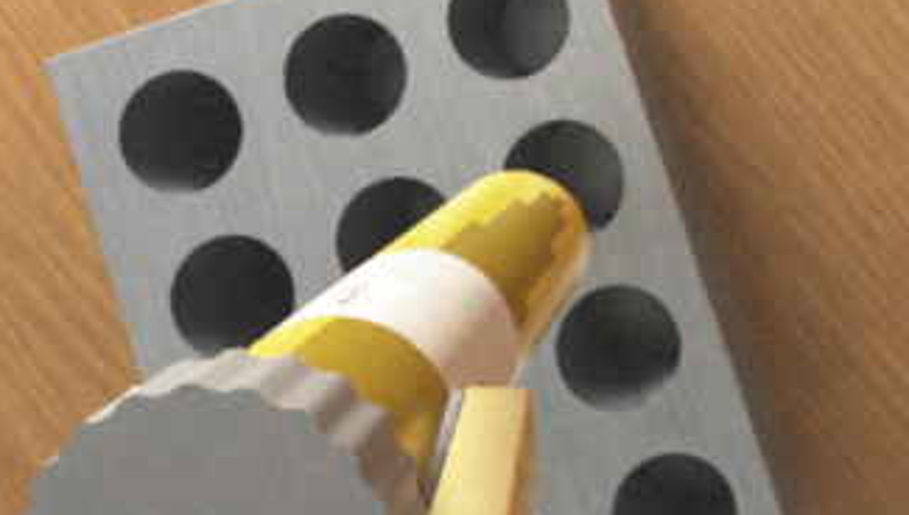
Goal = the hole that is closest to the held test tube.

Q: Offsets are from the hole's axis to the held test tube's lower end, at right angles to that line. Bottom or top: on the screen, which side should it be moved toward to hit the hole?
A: top
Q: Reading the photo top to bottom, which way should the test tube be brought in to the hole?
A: Toward the top
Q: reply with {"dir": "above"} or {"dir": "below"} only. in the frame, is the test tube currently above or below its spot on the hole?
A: {"dir": "below"}
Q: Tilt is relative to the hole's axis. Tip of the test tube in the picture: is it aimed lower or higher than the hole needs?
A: higher
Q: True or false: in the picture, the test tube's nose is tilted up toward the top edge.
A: True
